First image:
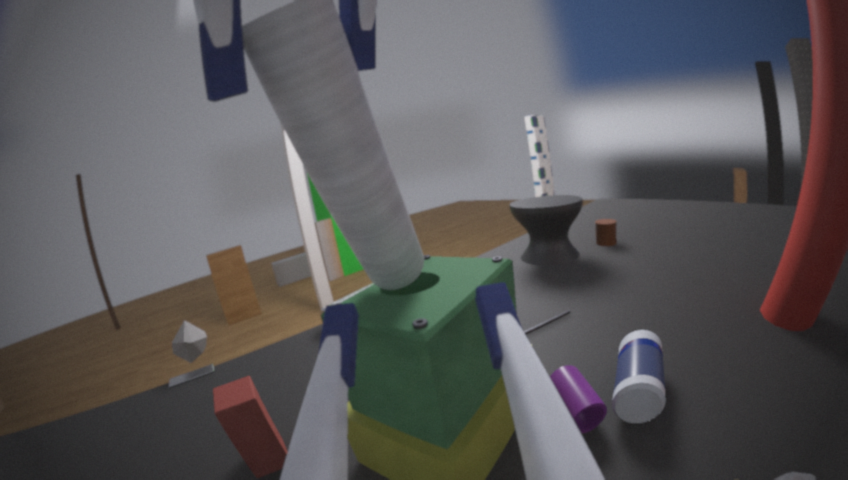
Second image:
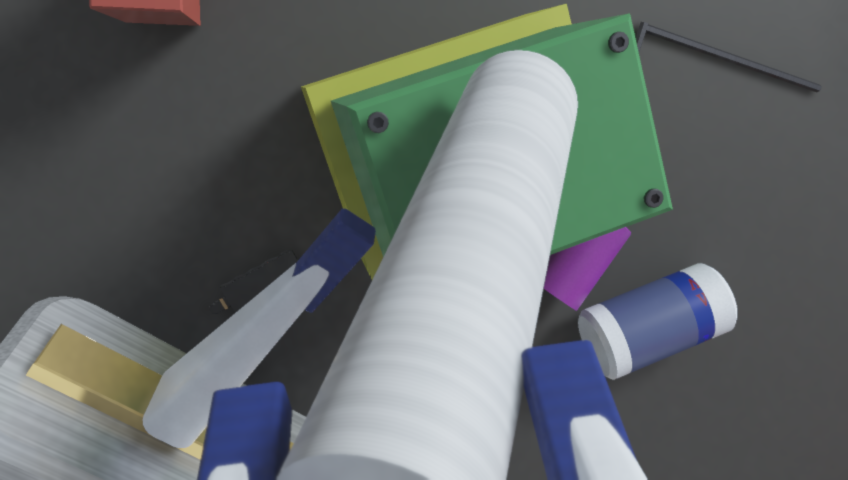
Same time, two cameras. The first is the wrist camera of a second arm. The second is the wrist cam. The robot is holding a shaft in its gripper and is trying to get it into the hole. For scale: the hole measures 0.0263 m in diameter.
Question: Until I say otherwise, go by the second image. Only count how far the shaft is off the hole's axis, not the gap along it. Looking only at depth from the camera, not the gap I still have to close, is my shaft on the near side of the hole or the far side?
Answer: It's on the near side.
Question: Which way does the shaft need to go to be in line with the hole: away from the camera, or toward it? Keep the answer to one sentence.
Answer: It needs to go away from the camera.
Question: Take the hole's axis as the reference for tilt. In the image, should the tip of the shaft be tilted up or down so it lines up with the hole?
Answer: down
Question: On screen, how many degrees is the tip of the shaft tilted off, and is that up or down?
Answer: 28.1°, up
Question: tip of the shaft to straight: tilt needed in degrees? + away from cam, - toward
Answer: -23.2°
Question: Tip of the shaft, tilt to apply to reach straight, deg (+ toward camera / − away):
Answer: 23.2°
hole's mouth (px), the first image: (409, 283)
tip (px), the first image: (395, 264)
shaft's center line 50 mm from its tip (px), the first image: (353, 175)
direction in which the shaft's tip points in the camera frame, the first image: [0.21, 0.64, 0.74]
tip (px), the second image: (520, 104)
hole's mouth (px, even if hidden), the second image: (512, 134)
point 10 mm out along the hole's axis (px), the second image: (525, 137)
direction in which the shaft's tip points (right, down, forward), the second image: [0.25, -0.59, 0.77]
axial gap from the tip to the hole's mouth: 7.6 mm
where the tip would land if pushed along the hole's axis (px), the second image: (509, 103)
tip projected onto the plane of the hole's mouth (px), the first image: (398, 280)
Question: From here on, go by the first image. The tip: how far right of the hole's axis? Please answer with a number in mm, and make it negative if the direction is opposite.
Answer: -4.4
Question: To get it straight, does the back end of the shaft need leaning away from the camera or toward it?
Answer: Away from the camera
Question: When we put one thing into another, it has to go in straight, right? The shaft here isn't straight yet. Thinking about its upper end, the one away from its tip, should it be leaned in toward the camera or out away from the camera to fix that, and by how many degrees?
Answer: Out away from the camera, 34.9 degrees.
